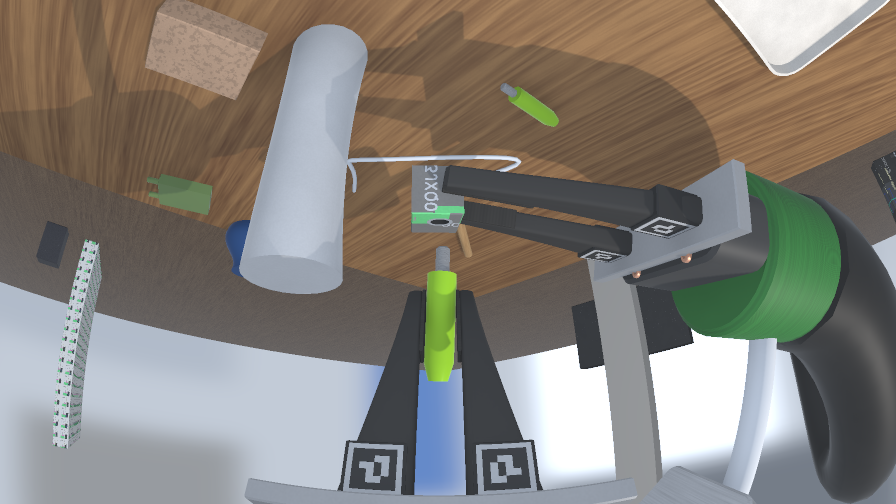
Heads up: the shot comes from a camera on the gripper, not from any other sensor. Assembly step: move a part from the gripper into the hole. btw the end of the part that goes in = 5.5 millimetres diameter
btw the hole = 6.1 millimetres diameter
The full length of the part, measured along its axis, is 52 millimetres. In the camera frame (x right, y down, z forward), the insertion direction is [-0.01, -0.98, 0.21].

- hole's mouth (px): (439, 222)
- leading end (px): (443, 247)
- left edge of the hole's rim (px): (430, 222)
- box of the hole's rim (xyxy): [430, 219, 449, 224]
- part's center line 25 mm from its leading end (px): (440, 310)
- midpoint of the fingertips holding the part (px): (441, 295)
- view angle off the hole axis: 74 degrees
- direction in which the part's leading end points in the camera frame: [0.04, -0.95, 0.30]
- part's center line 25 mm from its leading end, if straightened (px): (443, 311)
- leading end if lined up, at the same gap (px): (439, 227)

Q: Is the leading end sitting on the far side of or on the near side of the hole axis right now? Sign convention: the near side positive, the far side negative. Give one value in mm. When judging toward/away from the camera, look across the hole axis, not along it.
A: -28.5

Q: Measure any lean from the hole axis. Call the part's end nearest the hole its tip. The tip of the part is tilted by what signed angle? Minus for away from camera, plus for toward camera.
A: -5°

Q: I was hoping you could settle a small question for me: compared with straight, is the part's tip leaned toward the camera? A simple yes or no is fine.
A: No

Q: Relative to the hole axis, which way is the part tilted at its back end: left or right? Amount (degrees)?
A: 3 degrees left

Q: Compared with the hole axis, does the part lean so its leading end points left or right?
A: right
